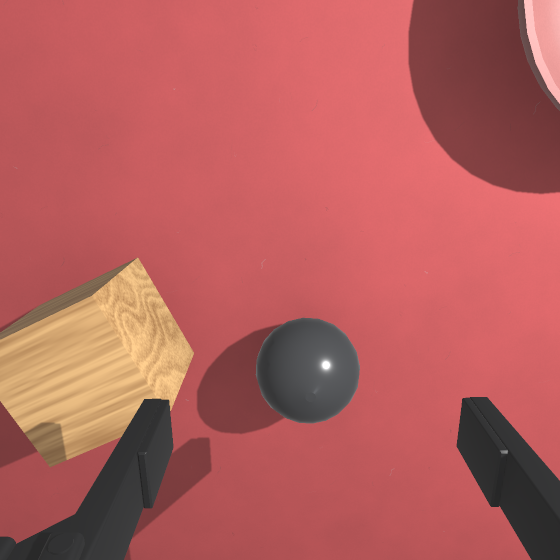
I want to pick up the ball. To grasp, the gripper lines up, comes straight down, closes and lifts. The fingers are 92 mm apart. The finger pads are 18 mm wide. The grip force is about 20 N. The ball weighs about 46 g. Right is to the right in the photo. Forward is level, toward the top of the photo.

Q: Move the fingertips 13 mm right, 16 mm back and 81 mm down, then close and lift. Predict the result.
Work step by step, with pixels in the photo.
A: Open fingertips: (236, 354) and (420, 352)
Their height above the table: 29 mm
Way in: clear.
The fingers overlap it by 24 mm from their tips.
Width at the pads: 51 mm
Once gripped, the pads press on it about 10° from head-on.
Weight: about 46 g
Center of mass: (307, 369), 10 mm horizontally from the middle of where it's gripped
The pads can hold that.
Answer: It's held firmly, and lifts cleanly.
